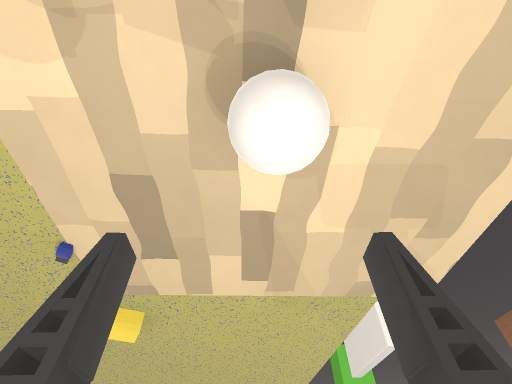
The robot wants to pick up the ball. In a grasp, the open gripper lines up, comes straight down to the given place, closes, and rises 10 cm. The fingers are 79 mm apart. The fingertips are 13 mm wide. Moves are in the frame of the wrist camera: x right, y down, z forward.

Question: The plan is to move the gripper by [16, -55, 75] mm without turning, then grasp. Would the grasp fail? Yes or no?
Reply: No

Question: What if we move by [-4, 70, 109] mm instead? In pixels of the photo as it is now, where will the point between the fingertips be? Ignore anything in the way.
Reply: [247, 313]

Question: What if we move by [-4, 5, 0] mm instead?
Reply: [237, 260]

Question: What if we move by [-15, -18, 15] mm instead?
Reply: [211, 191]

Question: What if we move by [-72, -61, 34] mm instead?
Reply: [93, 96]

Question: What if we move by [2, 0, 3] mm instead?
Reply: [257, 243]

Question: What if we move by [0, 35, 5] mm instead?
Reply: [250, 342]

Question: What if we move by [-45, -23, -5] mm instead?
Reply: [109, 174]
